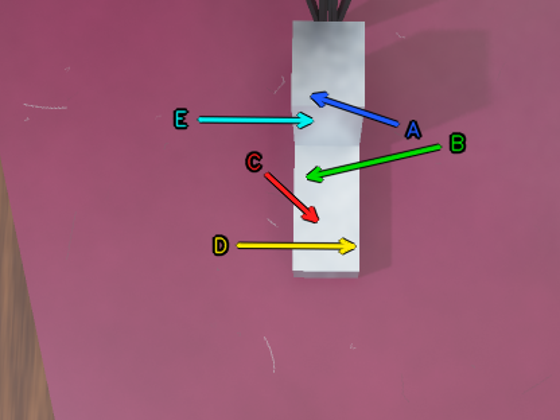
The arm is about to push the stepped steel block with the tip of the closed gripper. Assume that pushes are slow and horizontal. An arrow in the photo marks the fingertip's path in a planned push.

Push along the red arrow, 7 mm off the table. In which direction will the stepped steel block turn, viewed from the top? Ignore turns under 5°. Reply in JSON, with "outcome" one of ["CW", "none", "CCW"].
{"outcome": "CCW"}
